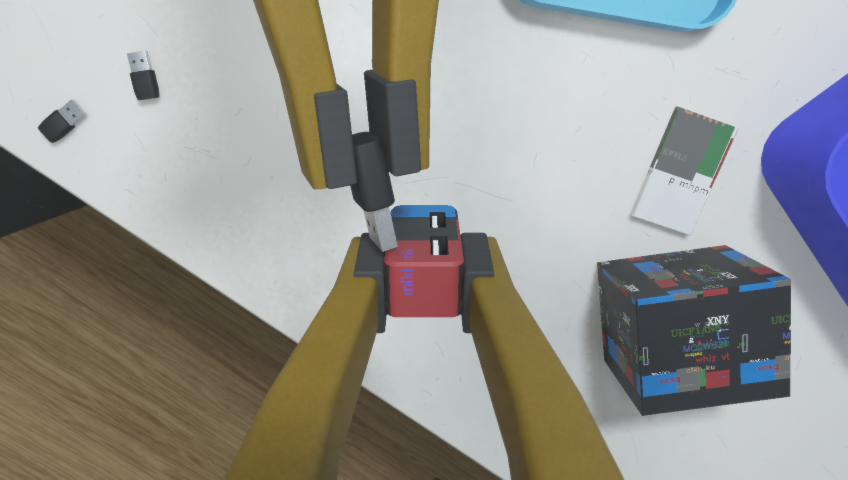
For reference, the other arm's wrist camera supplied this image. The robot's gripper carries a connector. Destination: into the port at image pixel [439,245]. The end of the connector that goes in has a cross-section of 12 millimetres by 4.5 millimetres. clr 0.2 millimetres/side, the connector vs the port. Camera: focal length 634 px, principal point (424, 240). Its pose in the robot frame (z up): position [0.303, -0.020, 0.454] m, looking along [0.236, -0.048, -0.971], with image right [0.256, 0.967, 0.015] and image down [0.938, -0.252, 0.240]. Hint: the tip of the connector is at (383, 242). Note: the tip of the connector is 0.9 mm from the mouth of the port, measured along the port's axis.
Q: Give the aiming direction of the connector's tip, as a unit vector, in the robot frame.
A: [0.98, -0.07, -0.17]
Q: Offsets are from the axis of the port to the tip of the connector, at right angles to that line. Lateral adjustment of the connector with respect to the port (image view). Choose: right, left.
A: Right
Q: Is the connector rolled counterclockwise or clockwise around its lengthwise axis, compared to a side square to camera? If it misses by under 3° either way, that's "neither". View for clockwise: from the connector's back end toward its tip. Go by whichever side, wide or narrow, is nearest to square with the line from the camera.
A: Counterclockwise
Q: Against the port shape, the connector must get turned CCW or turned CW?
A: CW
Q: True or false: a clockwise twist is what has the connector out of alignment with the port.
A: False
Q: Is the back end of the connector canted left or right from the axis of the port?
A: Left
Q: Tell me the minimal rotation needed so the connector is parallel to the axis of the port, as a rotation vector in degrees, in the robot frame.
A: [-2, 0, -10]
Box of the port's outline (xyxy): [430, 236, 448, 254]
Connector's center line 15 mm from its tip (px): (371, 191)
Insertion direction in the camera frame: [0.00, 0.91, 0.41]
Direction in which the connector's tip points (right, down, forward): [0.18, 0.90, 0.40]
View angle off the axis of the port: 65.6°
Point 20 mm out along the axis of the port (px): (439, 174)
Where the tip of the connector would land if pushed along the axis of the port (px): (383, 245)
